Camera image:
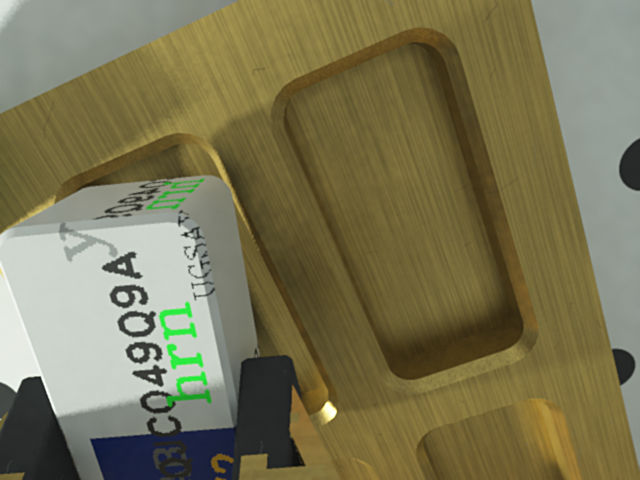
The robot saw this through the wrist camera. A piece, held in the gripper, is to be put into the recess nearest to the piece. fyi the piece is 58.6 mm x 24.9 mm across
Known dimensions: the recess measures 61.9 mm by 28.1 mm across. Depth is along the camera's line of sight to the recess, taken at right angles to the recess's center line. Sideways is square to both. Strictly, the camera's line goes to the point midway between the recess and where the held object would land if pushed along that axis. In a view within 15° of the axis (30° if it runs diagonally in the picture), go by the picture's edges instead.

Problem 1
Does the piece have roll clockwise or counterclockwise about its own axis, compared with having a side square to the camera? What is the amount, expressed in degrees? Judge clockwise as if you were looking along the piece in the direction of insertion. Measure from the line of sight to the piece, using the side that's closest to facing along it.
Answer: Counterclockwise, 32°

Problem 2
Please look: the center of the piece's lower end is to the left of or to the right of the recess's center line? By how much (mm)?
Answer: Left, 1.3 mm

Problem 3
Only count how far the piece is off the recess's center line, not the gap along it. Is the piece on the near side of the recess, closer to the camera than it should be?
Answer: No

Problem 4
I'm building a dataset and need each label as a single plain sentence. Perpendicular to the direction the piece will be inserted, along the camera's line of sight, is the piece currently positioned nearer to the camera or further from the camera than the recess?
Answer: It is positioned further from the camera.

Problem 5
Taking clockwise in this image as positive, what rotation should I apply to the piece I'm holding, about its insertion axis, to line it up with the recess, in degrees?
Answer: -17°

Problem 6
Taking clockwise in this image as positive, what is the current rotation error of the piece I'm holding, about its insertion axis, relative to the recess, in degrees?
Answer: +17°

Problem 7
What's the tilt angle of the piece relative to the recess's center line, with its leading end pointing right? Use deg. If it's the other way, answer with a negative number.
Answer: 0
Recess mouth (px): [207, 315]
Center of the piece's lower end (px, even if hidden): [187, 343]
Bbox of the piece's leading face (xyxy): [77, 178, 274, 471]
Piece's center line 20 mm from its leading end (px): [148, 425]
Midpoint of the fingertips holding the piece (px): [168, 384]
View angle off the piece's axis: 36°
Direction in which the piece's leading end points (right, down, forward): [0.00, -0.36, 0.93]
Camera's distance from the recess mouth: 9.5 cm

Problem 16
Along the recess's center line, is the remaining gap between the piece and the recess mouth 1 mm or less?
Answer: No
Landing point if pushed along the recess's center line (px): [199, 317]
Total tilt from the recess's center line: 0°
